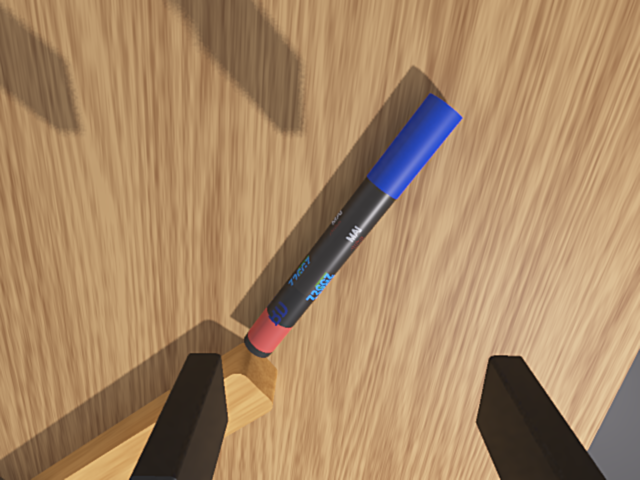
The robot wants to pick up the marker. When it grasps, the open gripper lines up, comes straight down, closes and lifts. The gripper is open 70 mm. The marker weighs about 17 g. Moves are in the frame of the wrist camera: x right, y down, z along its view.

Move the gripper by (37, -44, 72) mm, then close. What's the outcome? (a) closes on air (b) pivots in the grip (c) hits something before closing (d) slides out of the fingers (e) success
c

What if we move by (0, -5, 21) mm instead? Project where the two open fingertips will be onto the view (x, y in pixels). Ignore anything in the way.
(240, 348) and (455, 349)

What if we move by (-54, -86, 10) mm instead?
(54, 90) and (288, 90)

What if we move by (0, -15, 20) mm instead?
(240, 319) and (456, 321)

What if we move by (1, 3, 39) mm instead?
(252, 356) and (440, 358)

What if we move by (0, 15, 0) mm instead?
(225, 443) and (481, 445)

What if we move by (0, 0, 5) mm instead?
(229, 382) and (474, 384)

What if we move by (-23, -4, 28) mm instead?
(177, 347) and (381, 349)

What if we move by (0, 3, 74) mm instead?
(263, 335) and (416, 336)
